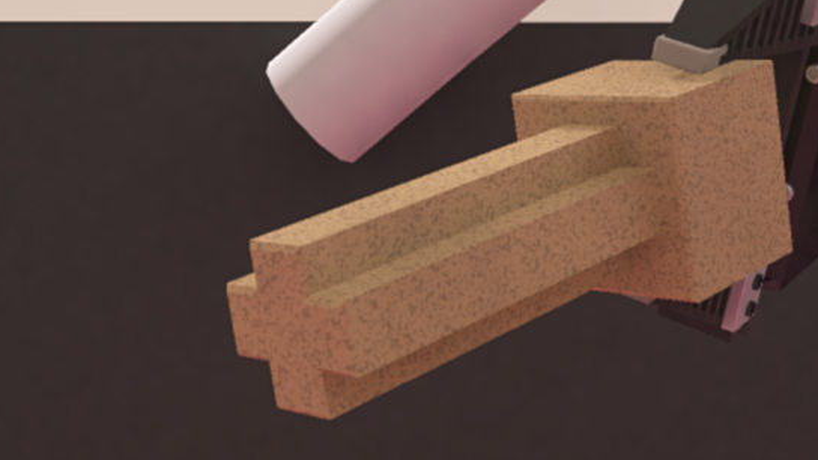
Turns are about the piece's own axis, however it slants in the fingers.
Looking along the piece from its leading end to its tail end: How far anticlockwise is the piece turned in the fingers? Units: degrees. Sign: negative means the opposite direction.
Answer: 19.0
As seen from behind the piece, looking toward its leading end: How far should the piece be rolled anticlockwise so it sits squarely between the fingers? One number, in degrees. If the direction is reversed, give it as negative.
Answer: 19.0
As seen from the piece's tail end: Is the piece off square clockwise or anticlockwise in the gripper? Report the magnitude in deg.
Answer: Clockwise, 19.0 degrees
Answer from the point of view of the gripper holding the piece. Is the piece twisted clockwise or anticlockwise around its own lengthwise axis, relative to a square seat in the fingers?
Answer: Clockwise
